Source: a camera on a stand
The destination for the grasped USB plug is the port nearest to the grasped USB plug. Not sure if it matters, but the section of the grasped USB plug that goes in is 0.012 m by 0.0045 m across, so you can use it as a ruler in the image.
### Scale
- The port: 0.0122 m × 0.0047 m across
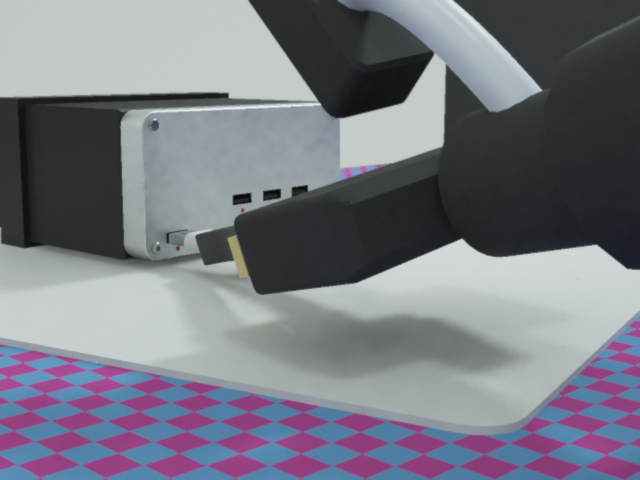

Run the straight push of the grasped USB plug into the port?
Yes. It's lined up and straight, so guide it straight in.
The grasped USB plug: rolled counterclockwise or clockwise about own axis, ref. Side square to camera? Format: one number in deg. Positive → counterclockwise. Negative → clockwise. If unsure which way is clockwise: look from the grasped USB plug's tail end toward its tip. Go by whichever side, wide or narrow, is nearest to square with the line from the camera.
15
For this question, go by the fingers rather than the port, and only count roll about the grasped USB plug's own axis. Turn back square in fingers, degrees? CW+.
-11°
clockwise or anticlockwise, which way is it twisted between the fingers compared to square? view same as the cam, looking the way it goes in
clockwise
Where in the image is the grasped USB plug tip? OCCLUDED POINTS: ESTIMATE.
(179, 236)
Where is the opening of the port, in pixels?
(177, 236)
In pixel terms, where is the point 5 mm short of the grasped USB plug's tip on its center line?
(187, 238)
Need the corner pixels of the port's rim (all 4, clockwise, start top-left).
(166, 232), (187, 229), (188, 240), (166, 243)
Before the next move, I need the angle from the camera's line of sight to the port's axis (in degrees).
43 degrees
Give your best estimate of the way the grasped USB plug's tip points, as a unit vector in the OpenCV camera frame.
[-0.76, -0.12, 0.63]
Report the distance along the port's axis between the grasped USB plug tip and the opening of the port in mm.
1.3 mm
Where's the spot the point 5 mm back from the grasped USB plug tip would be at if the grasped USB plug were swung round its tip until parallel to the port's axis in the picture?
(187, 238)
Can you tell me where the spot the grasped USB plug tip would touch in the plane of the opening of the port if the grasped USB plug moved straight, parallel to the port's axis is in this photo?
(177, 236)
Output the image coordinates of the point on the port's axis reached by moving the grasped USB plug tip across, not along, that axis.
(179, 236)
